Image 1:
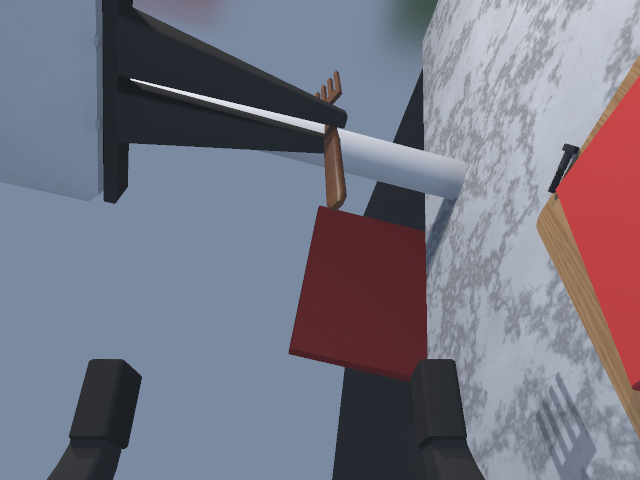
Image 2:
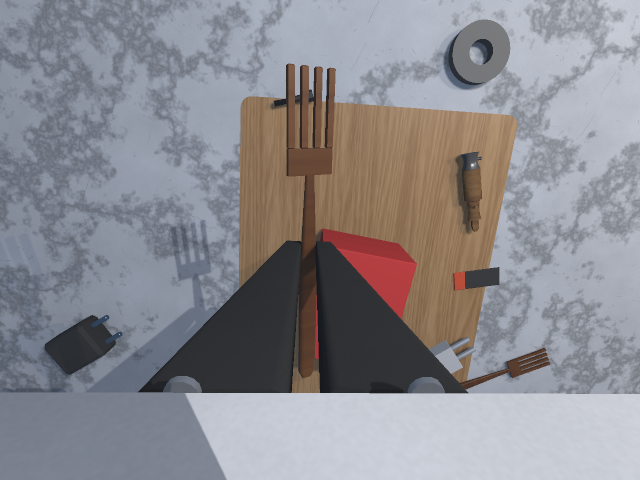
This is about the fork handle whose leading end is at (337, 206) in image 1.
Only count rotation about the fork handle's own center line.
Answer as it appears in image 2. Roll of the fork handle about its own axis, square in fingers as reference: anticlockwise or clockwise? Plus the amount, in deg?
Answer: 26 degrees anticlockwise
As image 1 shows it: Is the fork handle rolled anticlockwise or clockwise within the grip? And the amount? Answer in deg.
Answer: 26 degrees clockwise
